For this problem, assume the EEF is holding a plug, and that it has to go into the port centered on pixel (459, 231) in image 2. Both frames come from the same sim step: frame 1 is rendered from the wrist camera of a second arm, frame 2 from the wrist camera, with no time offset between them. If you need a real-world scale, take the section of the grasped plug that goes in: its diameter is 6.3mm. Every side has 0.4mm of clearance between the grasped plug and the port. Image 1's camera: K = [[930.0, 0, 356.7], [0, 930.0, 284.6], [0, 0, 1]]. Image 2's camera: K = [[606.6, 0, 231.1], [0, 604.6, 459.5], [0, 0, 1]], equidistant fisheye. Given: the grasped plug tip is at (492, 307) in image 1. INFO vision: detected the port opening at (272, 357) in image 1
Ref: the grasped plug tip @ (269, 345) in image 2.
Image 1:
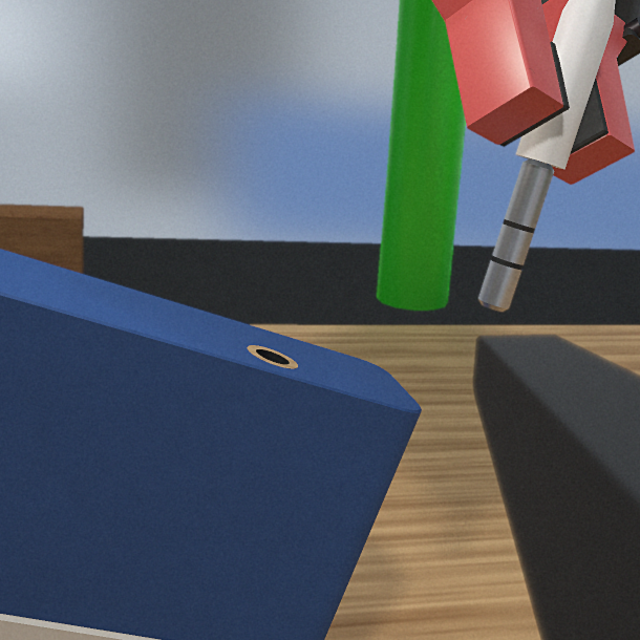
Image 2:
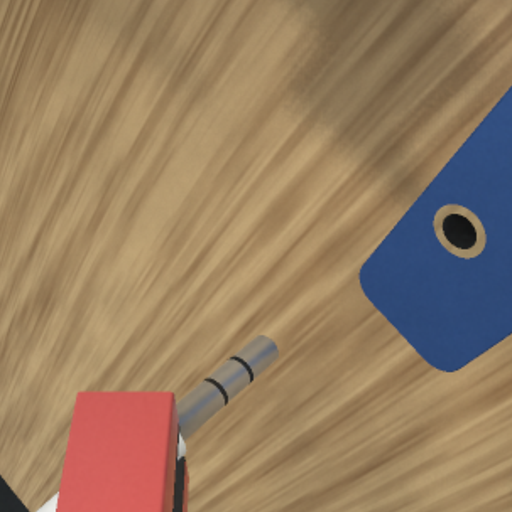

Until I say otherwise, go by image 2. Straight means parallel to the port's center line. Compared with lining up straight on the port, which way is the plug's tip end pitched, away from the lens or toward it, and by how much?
Away from the lens, 5°
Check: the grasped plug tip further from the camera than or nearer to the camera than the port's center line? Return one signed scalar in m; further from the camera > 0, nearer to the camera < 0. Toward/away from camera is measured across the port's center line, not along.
0.036
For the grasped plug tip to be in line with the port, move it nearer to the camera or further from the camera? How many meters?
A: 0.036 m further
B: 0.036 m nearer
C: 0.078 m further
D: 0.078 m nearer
B
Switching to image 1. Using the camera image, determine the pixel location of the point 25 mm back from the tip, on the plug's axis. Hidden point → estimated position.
(531, 186)
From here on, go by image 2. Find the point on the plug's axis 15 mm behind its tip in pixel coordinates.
(221, 387)
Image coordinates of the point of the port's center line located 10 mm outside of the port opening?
(431, 255)
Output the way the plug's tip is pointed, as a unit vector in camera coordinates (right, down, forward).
[0.65, -0.63, 0.42]
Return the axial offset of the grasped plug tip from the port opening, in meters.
0.025
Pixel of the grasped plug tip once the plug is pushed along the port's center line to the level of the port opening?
(343, 285)
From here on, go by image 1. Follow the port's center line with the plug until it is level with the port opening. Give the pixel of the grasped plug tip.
(443, 420)
